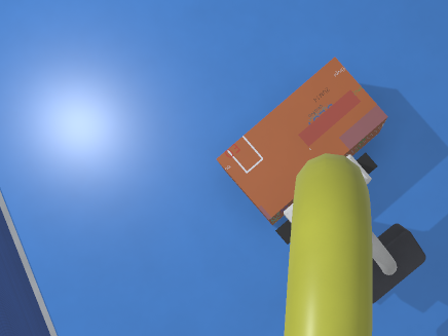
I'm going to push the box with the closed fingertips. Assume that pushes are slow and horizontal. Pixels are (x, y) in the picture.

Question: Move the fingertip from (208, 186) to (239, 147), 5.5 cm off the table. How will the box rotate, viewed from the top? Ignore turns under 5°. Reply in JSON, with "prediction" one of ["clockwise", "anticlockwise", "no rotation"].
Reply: {"prediction": "clockwise"}
